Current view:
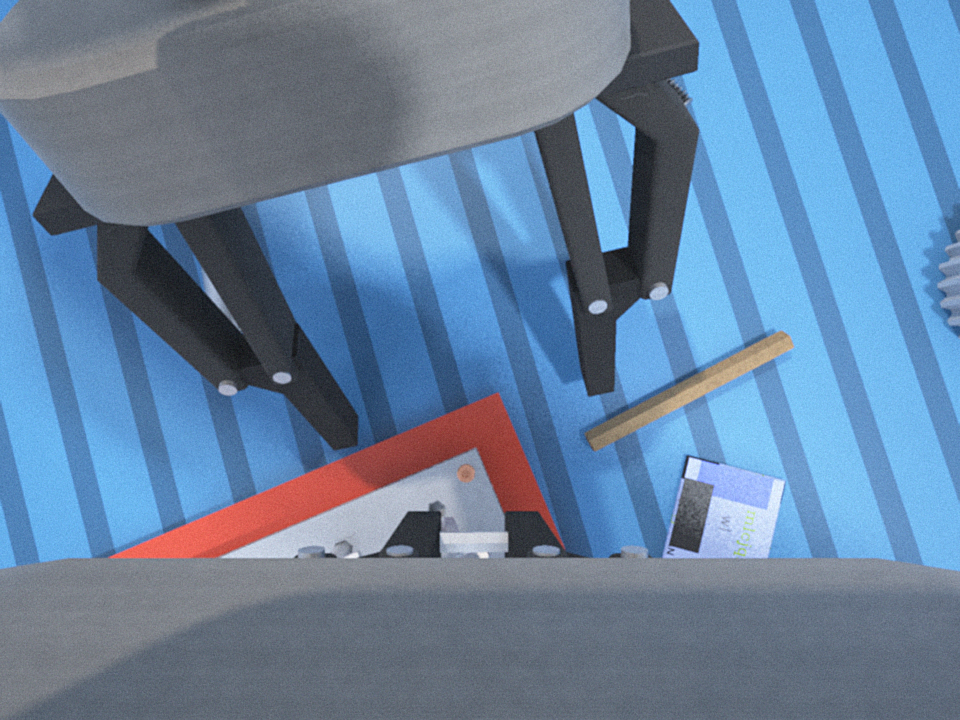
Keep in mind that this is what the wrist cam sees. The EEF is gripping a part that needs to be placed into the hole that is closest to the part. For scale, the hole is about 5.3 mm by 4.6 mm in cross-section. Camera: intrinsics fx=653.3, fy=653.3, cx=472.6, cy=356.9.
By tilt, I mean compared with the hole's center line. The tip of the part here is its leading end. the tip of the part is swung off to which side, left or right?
left
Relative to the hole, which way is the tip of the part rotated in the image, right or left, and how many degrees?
Left, 4 degrees
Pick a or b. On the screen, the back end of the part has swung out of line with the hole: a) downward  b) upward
b
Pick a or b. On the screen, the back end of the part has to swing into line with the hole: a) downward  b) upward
a
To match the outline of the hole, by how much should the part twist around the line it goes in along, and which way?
Anticlockwise, 23°.
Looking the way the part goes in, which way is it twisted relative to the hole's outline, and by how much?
Clockwise, 23°
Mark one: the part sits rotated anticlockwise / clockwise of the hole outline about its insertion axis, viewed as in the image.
clockwise
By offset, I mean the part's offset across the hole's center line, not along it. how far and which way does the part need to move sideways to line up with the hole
5 mm left
